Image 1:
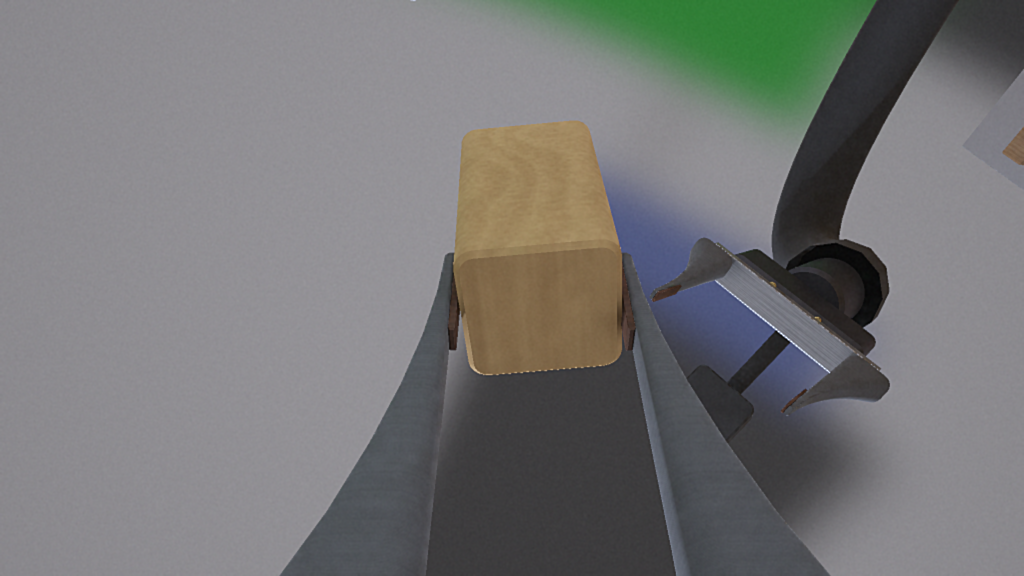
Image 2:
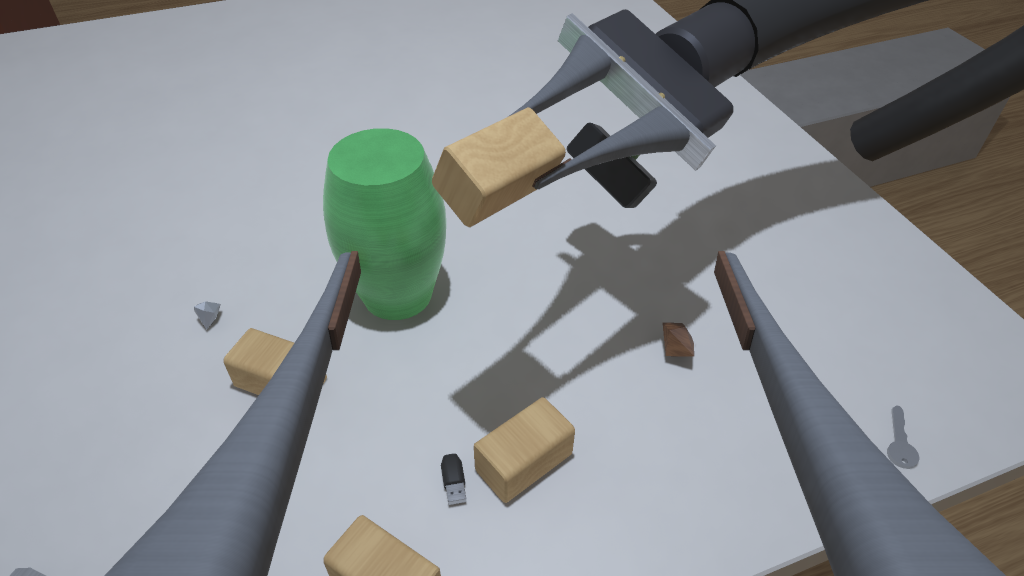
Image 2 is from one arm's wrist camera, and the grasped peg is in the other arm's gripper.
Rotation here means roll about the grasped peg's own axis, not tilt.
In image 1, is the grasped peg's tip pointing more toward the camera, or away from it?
Away
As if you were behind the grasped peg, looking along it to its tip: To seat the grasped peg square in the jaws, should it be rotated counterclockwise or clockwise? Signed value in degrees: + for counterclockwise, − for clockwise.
-5
